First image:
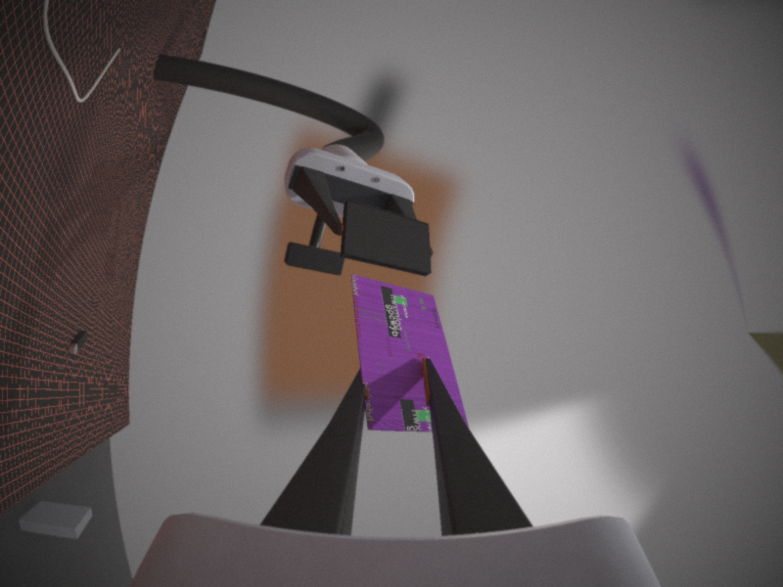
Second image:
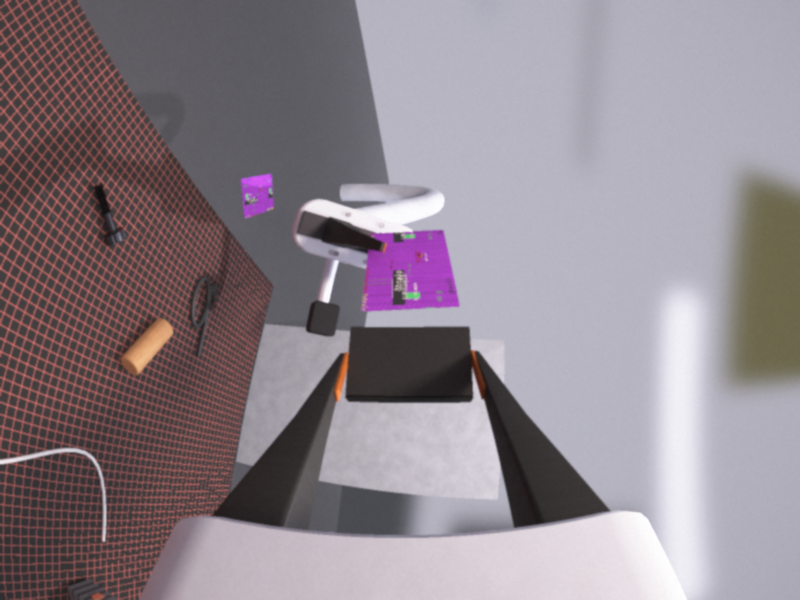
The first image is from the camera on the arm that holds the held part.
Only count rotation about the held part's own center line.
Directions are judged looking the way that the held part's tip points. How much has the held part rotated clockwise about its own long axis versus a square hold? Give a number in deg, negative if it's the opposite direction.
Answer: 30
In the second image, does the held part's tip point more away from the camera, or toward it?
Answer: toward
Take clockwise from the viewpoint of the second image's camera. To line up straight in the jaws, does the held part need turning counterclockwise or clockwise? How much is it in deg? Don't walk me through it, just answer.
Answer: 30° clockwise
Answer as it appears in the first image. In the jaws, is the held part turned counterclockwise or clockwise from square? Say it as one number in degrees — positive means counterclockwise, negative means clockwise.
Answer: -30
